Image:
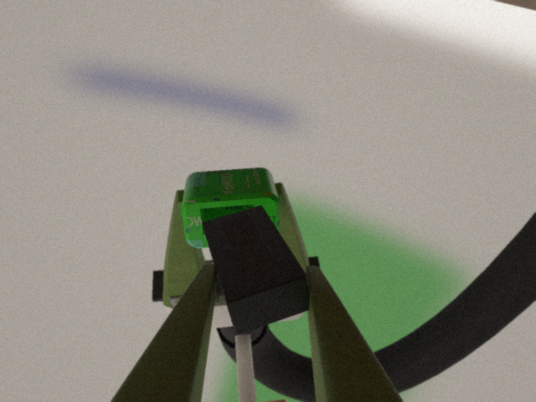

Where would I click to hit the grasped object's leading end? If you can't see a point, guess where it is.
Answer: [235, 227]
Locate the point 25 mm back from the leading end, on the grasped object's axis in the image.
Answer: [249, 258]
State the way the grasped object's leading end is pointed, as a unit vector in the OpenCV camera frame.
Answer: [-0.28, -0.40, 0.87]
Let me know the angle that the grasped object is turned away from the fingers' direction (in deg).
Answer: 17
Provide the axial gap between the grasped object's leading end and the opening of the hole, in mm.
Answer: 27
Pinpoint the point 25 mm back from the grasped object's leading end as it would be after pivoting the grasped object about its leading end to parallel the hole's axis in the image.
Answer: [237, 263]
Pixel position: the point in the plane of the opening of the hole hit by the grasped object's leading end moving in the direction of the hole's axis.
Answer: [233, 197]
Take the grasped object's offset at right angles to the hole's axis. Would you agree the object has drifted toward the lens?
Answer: Yes
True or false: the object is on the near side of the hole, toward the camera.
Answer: True
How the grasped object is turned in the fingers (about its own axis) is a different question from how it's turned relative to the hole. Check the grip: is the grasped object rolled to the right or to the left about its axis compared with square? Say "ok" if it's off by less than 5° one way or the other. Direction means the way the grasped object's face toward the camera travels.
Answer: Left
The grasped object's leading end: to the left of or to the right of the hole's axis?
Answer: Right
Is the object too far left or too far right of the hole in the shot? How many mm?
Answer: Right, 3 mm
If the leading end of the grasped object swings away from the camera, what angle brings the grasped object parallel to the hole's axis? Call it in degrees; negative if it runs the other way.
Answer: -3
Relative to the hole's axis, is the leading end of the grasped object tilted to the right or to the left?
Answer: Left
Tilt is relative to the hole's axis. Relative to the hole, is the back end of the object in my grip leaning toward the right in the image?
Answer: Yes
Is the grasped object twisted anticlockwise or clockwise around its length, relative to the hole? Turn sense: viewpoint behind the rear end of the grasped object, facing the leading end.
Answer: Anticlockwise
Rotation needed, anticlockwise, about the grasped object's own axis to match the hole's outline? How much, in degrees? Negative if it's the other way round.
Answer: -8
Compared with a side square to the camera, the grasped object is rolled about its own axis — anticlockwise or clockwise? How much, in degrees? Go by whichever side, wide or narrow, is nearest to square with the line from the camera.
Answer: 9° clockwise
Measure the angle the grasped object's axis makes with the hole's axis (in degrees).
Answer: 11
